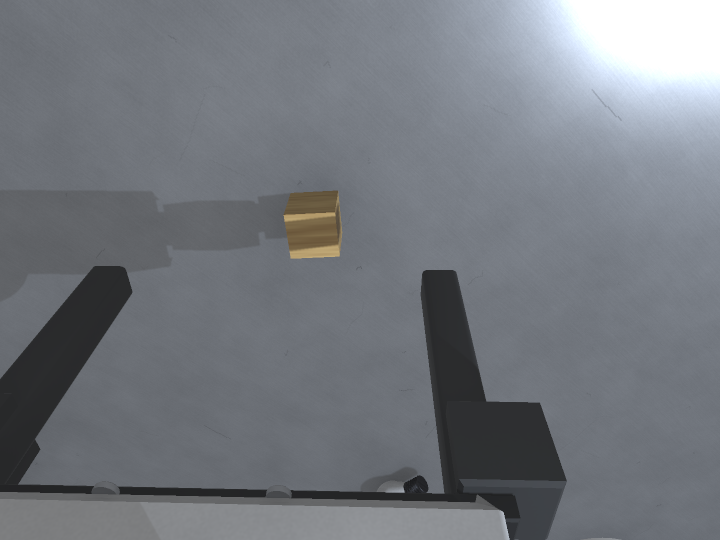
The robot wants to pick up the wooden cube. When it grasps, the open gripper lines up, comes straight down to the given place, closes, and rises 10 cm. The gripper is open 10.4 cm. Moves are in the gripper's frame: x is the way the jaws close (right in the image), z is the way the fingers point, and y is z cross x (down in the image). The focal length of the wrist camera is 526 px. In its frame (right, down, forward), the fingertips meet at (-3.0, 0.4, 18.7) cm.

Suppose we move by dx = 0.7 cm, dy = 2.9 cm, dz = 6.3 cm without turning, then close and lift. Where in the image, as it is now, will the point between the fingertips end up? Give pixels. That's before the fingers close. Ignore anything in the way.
(315, 257)

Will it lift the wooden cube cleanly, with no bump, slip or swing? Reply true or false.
false
